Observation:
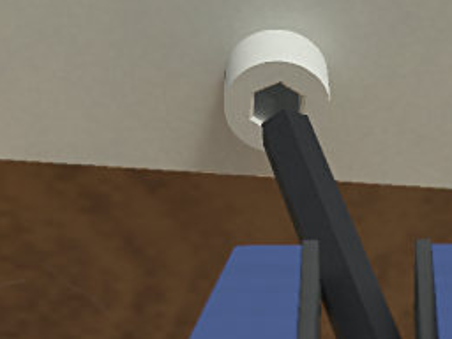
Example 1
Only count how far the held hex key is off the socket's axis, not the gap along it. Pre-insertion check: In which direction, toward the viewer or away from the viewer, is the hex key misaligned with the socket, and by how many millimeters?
Toward the viewer, 2.8 mm
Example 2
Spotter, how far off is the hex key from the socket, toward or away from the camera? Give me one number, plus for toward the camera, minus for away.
+2.8 mm
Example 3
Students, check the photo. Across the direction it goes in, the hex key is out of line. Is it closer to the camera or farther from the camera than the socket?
Closer
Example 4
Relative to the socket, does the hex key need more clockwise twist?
Yes.
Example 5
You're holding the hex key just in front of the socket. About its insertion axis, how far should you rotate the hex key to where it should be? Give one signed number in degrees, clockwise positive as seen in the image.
+7.8°
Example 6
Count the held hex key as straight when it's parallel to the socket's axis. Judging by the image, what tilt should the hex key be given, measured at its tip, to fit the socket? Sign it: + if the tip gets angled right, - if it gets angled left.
12.2°
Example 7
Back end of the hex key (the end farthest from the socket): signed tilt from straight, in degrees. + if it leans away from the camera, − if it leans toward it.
4.7°
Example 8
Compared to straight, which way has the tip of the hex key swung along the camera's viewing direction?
Toward the camera
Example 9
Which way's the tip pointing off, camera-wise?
Toward the camera.
